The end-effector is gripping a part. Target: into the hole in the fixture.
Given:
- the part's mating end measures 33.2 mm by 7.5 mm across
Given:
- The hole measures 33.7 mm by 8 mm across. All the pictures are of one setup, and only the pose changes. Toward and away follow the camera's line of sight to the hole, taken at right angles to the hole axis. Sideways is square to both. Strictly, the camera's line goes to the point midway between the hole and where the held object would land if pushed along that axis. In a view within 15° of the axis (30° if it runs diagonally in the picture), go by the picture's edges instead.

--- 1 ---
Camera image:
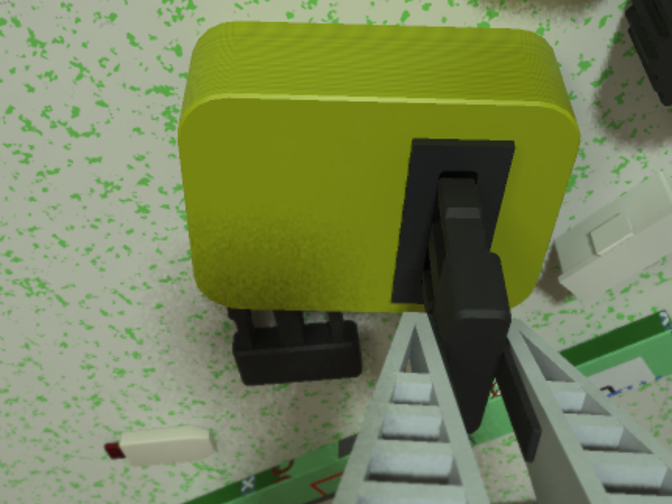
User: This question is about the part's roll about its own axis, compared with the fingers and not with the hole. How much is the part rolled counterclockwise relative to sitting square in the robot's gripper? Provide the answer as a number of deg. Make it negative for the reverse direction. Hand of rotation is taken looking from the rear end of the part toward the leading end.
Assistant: +3
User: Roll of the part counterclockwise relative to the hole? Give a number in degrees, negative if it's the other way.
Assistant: 0
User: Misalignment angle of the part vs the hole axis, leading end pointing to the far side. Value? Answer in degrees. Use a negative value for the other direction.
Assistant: 0
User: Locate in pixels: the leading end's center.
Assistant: (447, 232)

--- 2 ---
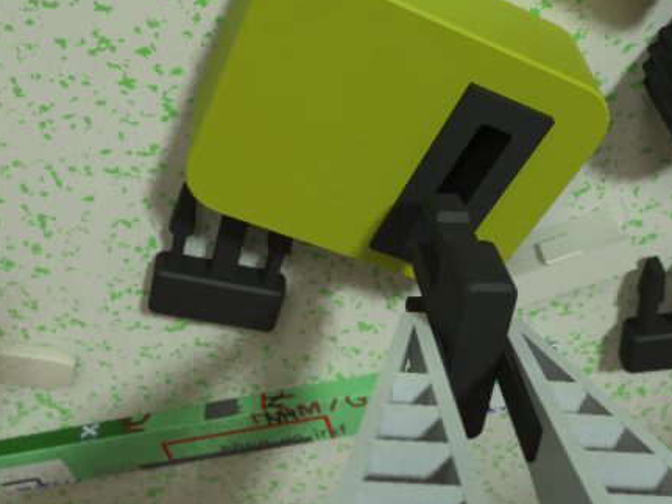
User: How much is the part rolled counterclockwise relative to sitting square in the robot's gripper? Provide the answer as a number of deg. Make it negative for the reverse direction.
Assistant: 0
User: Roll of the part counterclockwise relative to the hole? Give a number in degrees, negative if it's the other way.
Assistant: +20
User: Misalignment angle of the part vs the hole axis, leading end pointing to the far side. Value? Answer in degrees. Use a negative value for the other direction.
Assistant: +7
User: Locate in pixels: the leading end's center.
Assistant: (430, 253)

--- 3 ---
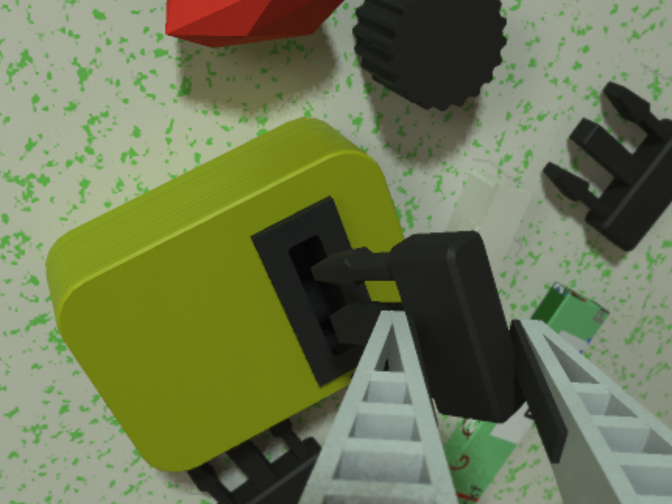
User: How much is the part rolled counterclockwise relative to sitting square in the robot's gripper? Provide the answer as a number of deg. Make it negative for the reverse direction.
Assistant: +30
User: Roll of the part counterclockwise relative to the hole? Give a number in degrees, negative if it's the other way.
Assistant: -9
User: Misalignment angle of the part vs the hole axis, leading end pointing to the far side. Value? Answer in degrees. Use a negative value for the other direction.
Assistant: +5
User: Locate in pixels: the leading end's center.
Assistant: (344, 321)

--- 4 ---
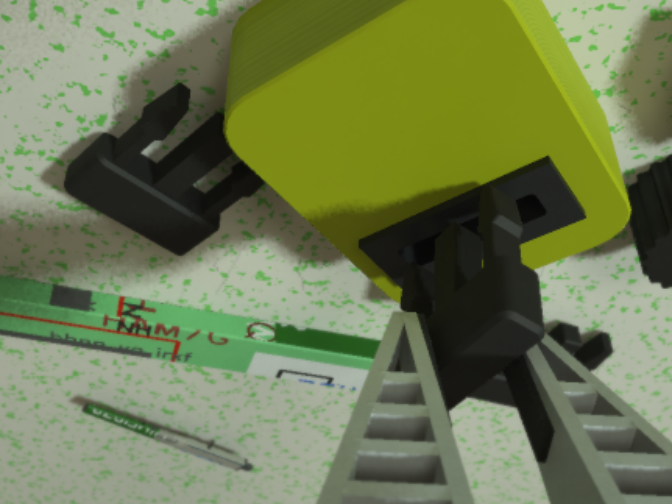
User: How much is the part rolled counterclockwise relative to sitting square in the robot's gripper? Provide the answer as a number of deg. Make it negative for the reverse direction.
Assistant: -27
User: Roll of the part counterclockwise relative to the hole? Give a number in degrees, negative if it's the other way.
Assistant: +23
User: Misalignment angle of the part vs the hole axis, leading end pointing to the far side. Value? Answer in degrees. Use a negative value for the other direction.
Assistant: +11
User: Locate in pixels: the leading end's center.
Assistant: (457, 237)

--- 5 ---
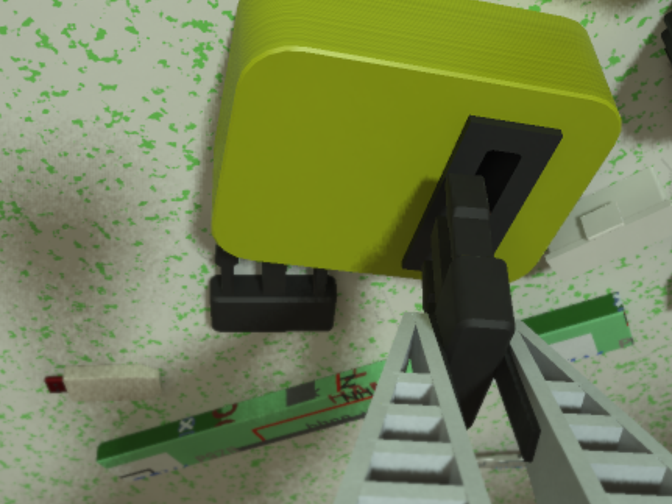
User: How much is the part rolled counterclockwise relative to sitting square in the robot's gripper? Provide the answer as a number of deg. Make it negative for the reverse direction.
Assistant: 0
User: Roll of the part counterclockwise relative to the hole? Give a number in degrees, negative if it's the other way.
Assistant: +8
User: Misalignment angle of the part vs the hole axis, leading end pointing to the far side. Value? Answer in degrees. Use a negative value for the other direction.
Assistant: +2
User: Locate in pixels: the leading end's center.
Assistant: (450, 225)

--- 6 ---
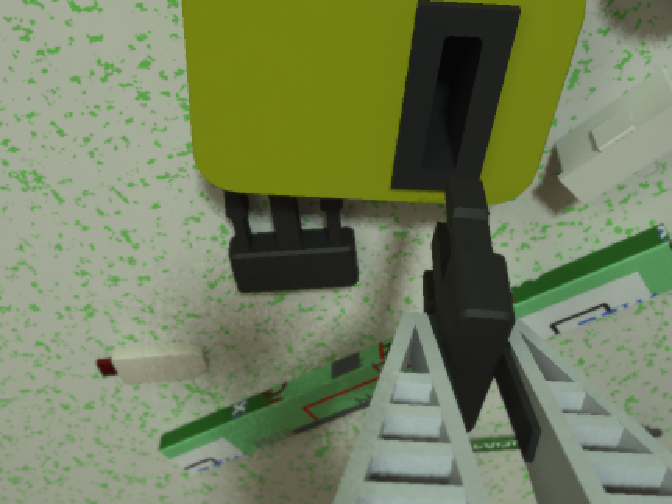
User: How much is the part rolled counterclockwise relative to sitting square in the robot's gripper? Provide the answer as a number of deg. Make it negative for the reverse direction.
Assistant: 0
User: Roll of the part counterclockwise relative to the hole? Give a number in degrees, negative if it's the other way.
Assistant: -2
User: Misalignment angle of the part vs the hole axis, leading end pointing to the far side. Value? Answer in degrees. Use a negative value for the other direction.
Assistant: 0
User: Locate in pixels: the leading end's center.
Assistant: (450, 232)

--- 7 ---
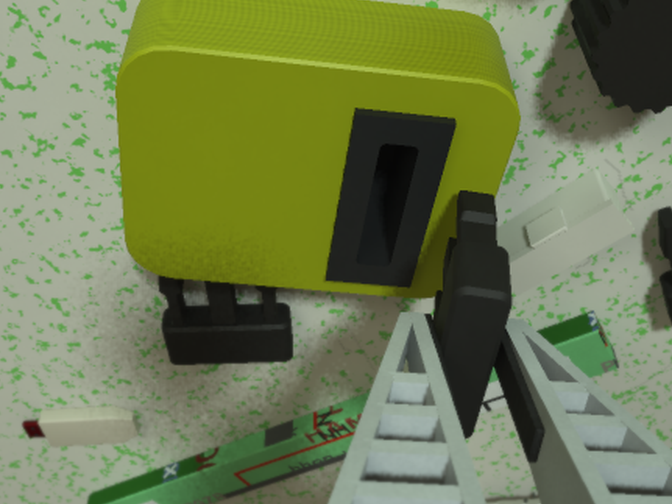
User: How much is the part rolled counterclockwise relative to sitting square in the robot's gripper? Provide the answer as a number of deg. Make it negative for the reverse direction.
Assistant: -1
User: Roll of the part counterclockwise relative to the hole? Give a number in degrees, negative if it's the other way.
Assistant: +2
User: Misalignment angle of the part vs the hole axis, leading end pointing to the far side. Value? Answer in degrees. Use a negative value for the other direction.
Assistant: +10
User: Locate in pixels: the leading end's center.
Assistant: (462, 250)
